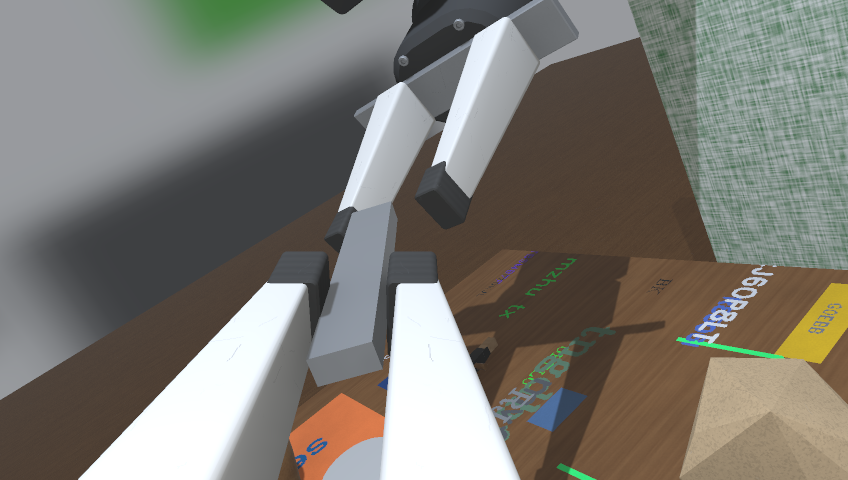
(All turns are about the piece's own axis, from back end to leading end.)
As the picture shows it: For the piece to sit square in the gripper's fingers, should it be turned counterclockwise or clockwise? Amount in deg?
18° clockwise

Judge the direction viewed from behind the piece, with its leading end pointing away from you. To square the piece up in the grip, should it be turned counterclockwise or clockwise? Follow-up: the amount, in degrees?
18° clockwise

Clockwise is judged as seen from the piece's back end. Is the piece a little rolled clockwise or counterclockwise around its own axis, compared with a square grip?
counterclockwise
